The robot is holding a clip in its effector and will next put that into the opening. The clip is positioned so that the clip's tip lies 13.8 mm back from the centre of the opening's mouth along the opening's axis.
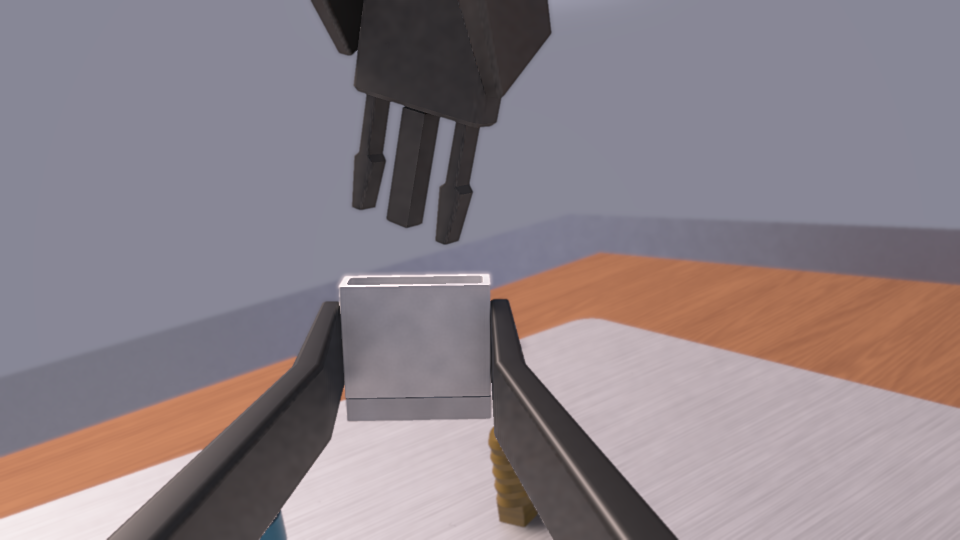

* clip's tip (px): [404, 223]
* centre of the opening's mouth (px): [415, 280]
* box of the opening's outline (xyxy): [345, 275, 483, 285]
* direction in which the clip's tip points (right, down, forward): [-0.18, 0.92, 0.35]
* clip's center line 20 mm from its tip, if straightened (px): [400, 131]
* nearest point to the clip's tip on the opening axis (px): [413, 221]
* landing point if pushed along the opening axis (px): [406, 283]
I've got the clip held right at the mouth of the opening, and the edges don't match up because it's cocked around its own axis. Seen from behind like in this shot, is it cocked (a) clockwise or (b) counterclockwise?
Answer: a
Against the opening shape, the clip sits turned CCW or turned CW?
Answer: CW
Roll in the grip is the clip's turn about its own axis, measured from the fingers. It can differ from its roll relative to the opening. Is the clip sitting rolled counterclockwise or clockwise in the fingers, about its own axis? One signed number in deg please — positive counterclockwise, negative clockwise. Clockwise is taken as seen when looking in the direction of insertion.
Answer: 0.0
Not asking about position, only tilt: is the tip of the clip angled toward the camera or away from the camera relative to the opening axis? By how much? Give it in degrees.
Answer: 7.6° away
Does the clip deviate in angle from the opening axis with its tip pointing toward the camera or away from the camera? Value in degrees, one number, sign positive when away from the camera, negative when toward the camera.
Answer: +7.6
